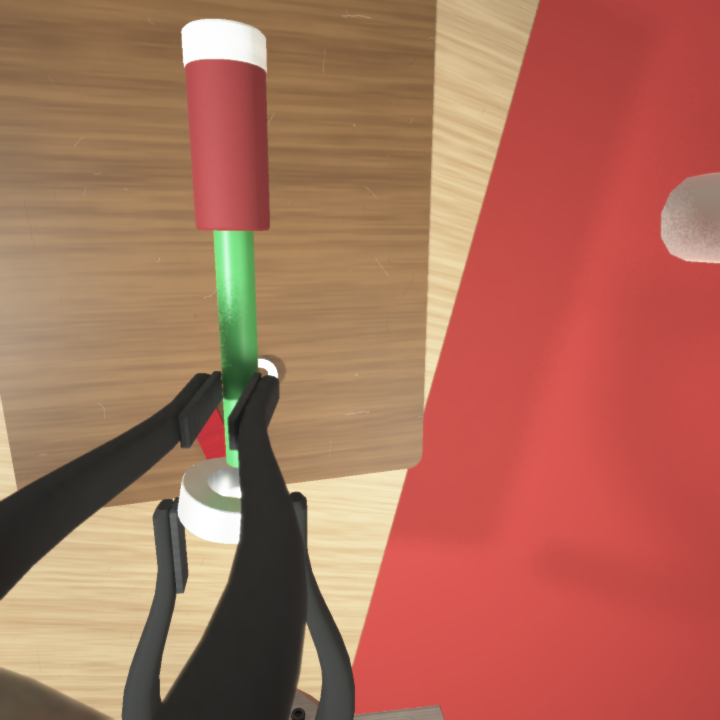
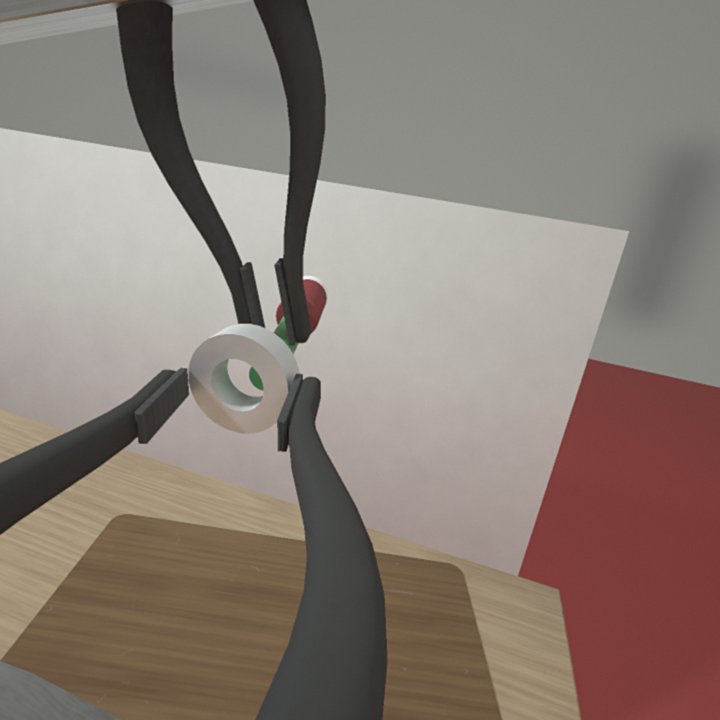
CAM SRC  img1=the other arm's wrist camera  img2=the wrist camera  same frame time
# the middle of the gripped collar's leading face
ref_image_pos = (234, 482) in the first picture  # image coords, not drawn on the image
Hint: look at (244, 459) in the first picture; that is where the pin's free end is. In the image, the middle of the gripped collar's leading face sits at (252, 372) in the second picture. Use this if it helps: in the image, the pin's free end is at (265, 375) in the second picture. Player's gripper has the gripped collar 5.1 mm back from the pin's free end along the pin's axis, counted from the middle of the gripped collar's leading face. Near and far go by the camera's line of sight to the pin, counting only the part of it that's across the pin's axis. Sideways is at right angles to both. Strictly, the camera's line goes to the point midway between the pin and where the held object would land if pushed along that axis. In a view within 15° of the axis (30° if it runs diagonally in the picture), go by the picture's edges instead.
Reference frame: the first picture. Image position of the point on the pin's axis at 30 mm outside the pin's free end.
(248, 554)

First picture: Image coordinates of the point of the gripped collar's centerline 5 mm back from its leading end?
(232, 498)

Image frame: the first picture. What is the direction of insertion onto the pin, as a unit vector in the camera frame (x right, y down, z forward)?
[0.02, -0.96, -0.27]

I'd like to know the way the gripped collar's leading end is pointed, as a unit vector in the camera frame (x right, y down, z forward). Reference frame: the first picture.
[0.21, -0.94, -0.26]

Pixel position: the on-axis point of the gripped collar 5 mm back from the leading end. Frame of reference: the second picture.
(243, 379)

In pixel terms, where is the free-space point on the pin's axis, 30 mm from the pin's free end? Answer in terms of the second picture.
(237, 428)

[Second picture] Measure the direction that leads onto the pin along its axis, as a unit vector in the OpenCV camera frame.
[0.05, -0.34, 0.94]

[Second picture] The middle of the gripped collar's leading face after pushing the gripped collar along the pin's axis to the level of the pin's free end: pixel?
(256, 365)

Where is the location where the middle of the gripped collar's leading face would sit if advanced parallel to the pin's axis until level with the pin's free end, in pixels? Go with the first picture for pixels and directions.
(234, 464)

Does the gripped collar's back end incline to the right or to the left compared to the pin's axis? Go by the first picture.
Left

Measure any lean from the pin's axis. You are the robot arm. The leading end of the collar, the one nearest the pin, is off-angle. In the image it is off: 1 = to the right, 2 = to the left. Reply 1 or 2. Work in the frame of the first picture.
1

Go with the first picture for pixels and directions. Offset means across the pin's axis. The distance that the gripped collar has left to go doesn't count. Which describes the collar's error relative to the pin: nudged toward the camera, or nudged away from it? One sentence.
It's nudged toward the camera.

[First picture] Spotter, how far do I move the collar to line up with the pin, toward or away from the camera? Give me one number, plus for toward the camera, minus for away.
-3 mm

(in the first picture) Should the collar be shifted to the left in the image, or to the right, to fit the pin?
It should be shifted to the right.
